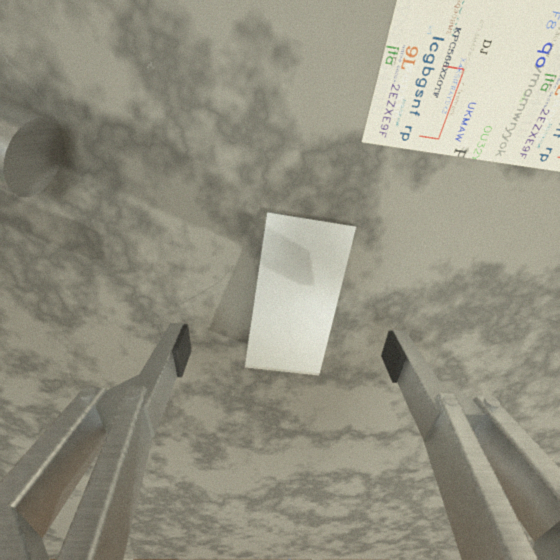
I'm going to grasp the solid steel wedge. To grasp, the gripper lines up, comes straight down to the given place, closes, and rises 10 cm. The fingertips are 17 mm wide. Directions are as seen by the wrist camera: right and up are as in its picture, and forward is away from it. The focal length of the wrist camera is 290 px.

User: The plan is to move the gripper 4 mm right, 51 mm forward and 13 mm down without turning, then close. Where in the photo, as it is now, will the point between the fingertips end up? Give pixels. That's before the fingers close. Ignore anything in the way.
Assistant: (291, 343)

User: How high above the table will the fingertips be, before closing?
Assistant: 5 mm

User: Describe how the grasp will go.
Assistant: It's held firmly, and lifts cleanly.

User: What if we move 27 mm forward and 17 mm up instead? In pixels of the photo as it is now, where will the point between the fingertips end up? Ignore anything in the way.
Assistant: (287, 301)

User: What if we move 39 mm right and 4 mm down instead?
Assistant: (368, 347)

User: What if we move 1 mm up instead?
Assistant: (288, 338)

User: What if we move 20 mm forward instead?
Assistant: (287, 332)

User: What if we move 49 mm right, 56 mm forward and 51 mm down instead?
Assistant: (357, 397)

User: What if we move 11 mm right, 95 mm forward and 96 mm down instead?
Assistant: (298, 434)

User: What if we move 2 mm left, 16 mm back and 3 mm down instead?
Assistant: (285, 354)
